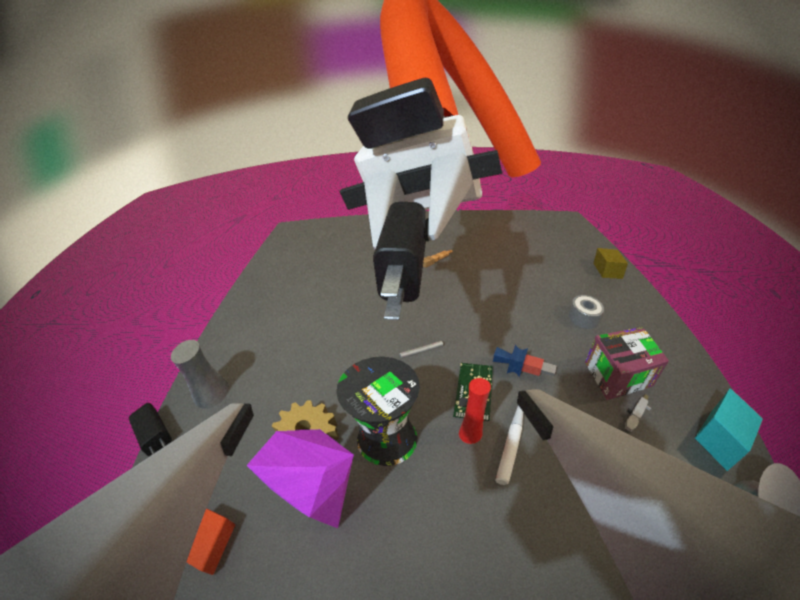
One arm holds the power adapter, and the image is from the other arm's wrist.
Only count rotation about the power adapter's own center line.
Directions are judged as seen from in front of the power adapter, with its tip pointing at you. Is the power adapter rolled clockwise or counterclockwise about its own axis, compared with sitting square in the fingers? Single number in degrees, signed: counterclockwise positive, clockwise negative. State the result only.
-15.5

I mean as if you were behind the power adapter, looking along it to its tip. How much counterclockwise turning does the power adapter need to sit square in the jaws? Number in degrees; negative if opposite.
-15.5
